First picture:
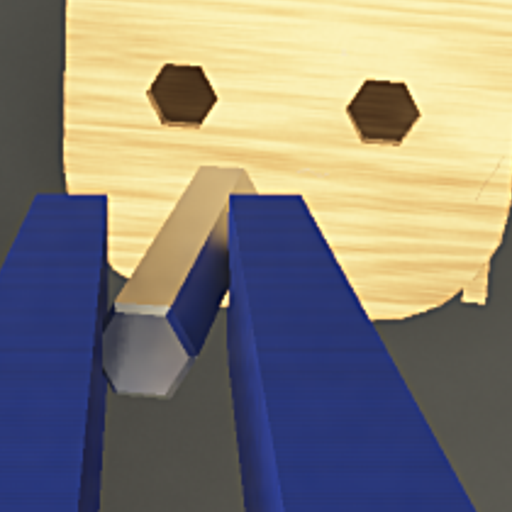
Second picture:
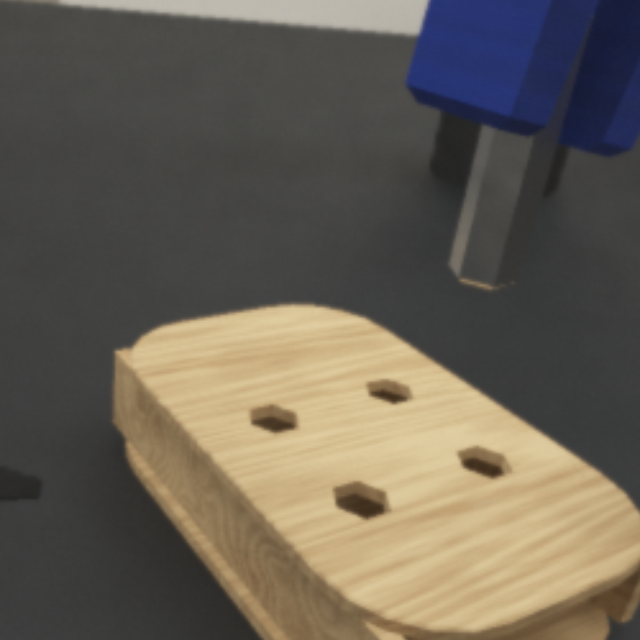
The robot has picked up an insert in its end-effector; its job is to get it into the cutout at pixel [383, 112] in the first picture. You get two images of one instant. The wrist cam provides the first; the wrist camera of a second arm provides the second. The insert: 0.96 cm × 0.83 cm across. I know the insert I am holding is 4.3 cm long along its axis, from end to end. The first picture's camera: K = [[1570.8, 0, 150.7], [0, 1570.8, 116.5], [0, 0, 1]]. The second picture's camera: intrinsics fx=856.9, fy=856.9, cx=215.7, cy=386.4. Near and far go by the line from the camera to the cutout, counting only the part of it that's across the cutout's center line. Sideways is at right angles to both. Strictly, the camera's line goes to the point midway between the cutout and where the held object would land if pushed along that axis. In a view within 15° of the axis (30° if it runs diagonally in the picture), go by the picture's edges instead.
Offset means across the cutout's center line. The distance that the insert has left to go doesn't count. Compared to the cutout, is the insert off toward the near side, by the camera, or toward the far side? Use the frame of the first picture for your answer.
Toward the far side, 6 mm.

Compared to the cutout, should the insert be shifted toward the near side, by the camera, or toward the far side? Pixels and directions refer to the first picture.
Toward the near side, 6 mm.

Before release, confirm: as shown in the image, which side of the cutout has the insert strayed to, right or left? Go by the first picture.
Left
